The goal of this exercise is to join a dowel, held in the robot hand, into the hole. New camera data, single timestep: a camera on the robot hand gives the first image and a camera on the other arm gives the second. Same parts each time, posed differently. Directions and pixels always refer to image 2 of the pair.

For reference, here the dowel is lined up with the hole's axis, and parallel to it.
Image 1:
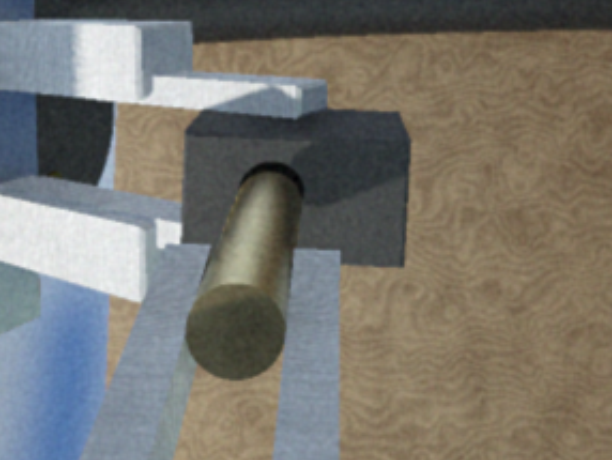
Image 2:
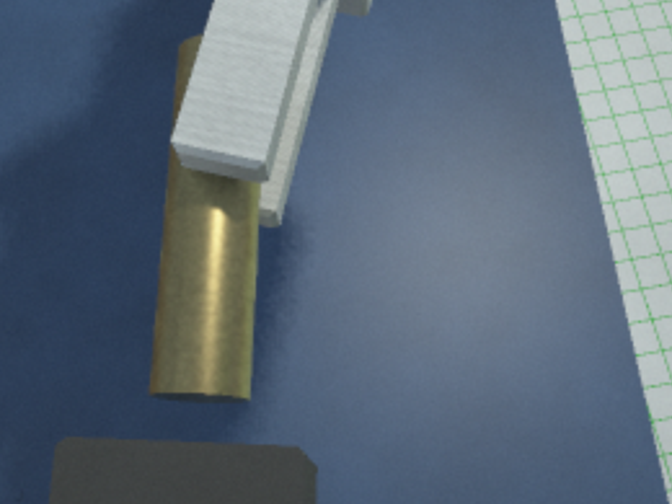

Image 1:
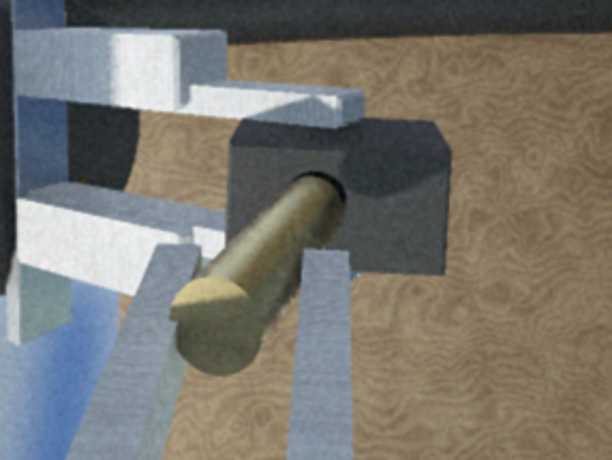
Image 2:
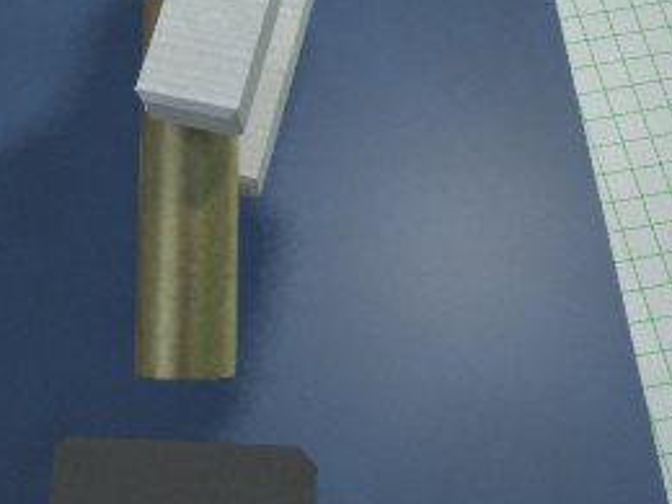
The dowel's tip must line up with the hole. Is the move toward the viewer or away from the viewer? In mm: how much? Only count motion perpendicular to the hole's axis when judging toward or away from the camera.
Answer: 0 mm
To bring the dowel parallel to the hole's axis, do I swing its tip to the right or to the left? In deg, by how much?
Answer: 3° left
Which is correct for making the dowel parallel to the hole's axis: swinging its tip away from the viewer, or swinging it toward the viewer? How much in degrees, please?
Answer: 13° toward
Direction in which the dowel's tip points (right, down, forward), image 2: [-0.01, 1.00, -0.08]
